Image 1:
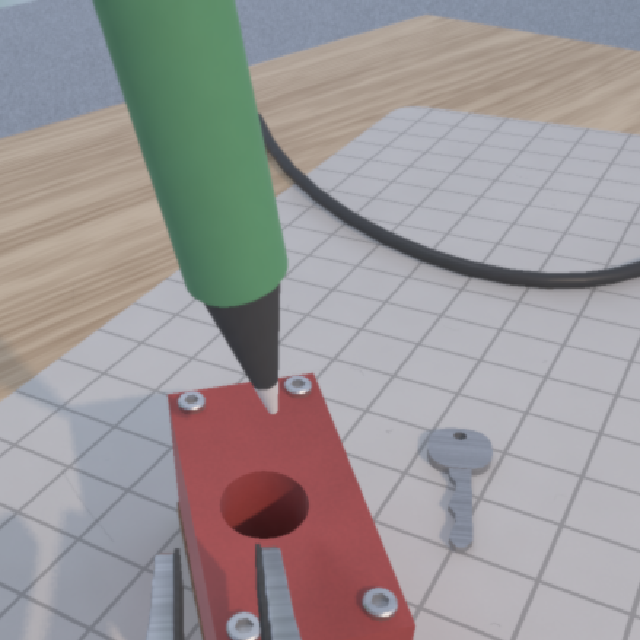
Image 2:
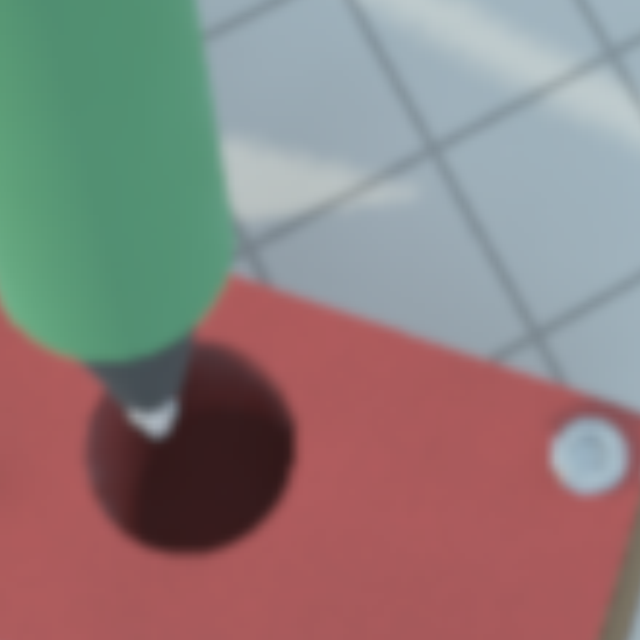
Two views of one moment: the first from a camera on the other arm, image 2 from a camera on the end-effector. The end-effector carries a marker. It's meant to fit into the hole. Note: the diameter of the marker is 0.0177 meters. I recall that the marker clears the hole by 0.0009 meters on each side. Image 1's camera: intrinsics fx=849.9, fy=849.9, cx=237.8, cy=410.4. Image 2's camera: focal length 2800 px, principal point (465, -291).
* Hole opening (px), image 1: (264, 503)
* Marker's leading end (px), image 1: (273, 410)
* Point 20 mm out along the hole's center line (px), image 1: (263, 439)
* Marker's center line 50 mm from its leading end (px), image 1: (217, 200)
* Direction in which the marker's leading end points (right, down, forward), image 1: [0.20, 0.65, 0.73]
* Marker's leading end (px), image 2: (157, 423)
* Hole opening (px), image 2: (190, 446)
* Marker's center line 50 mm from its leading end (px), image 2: (90, 159)
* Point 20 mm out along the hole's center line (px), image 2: (168, 411)
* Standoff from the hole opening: 27 mm
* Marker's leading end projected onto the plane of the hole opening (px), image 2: (189, 469)
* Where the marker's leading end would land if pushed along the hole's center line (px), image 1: (272, 500)
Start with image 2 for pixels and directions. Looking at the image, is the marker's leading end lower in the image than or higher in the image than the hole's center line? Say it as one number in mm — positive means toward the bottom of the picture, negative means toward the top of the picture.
2
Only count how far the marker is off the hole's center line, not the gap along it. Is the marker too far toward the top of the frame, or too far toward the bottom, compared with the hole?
Too far toward the bottom
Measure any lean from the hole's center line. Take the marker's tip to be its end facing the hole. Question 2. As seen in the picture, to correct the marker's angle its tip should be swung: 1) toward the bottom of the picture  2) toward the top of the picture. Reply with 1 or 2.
2
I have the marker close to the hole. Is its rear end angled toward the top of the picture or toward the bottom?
Top
